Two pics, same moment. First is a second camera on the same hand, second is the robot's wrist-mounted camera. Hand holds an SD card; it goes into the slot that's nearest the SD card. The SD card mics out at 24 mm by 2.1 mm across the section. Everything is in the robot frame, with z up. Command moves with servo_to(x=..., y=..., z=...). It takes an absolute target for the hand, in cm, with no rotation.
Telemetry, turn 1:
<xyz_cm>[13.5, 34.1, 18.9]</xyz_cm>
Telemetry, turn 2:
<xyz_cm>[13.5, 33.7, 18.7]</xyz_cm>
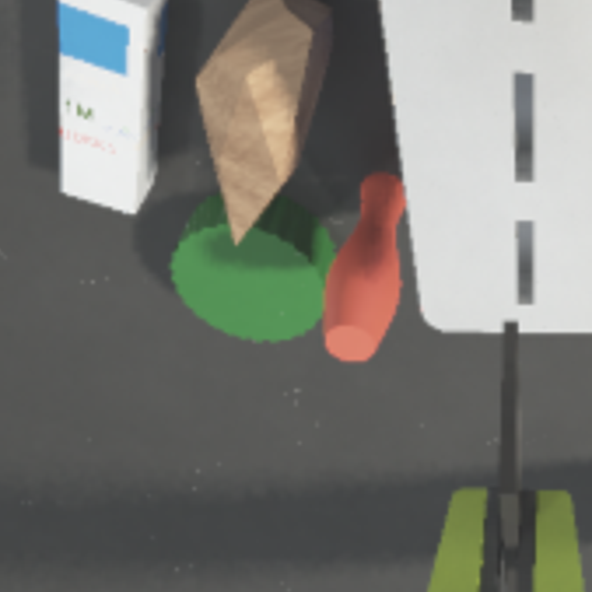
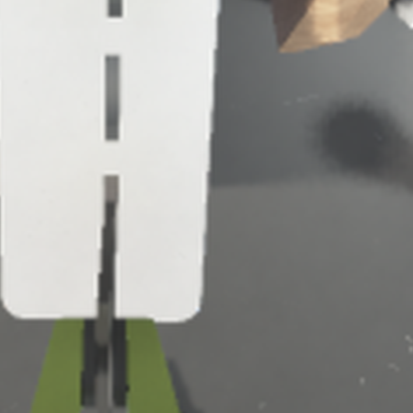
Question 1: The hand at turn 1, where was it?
[13.5, 34.1, 18.9]
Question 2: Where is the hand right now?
[13.5, 33.7, 18.7]
